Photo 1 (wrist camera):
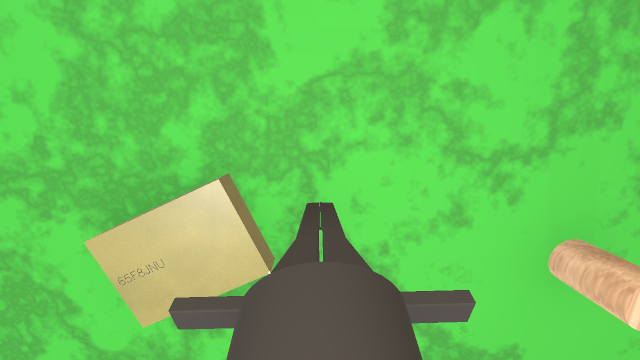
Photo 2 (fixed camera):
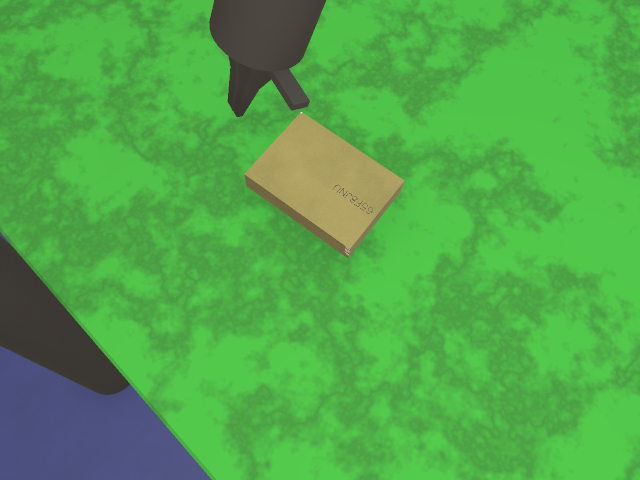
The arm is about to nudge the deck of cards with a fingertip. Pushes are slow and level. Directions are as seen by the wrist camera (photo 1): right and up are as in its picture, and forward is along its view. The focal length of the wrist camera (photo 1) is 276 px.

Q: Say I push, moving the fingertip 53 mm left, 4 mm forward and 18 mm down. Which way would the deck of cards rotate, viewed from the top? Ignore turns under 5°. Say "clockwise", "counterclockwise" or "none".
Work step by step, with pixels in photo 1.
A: The push goes from [319, 205] to [225, 236].
In photo 1, it goes mostly left.
The center of mass is at [185, 251].
The push's line passes through the center of mass.
Pushing left, through the center of mass, slides it with almost no turn.
Answer: none
